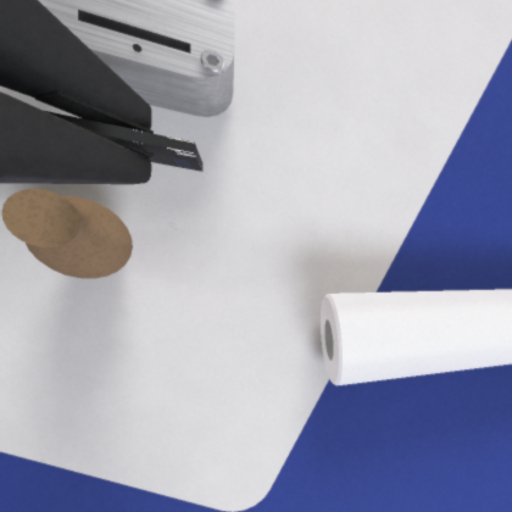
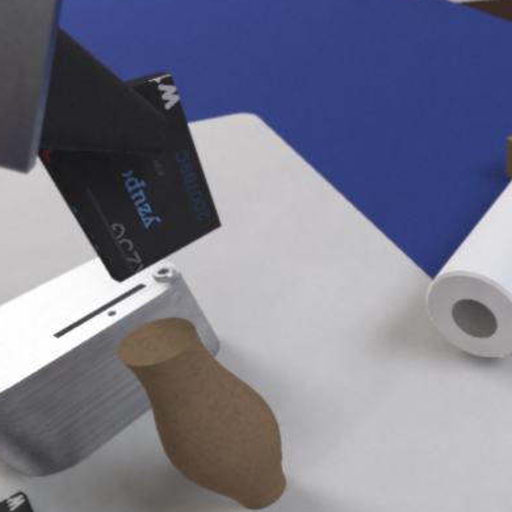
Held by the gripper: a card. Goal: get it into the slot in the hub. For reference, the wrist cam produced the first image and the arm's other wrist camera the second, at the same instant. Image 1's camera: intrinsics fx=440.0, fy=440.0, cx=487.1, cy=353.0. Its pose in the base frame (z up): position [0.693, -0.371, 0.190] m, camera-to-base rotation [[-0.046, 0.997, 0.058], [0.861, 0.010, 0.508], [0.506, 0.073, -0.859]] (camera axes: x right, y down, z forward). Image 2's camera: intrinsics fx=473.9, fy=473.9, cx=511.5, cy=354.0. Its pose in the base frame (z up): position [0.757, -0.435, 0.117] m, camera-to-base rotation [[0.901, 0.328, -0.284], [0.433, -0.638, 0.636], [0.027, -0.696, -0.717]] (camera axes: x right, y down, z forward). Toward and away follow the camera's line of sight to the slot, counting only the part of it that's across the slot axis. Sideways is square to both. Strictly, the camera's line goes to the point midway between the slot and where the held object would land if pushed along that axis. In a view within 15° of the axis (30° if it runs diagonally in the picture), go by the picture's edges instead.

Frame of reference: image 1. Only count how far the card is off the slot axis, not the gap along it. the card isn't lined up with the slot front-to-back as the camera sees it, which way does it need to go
back, away from the camera
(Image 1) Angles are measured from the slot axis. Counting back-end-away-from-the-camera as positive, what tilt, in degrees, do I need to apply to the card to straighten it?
9 degrees
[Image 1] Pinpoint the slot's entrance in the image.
[137, 32]
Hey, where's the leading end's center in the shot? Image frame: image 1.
[141, 155]
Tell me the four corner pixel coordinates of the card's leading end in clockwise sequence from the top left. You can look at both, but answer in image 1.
[71, 137], [202, 162], [202, 171], [72, 147]
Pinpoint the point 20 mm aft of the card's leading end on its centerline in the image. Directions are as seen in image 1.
[124, 142]
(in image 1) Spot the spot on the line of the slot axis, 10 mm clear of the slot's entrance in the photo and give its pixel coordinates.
[130, 11]
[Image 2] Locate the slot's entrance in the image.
[102, 309]
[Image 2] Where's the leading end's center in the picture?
[171, 251]
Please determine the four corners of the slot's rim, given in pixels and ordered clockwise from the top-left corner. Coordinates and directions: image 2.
[51, 335], [140, 283], [147, 285], [58, 338]
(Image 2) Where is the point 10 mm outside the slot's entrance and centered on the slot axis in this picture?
[79, 279]
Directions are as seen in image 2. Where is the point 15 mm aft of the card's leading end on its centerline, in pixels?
[142, 187]
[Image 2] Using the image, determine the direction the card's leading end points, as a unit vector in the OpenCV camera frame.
[-0.18, 0.63, 0.75]
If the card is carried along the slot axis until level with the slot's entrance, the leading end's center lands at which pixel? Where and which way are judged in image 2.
[226, 347]
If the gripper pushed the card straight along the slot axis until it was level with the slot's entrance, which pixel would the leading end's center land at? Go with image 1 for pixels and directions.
[158, 186]
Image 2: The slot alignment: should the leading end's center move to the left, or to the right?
left
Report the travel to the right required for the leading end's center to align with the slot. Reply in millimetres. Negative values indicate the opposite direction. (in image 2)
-18
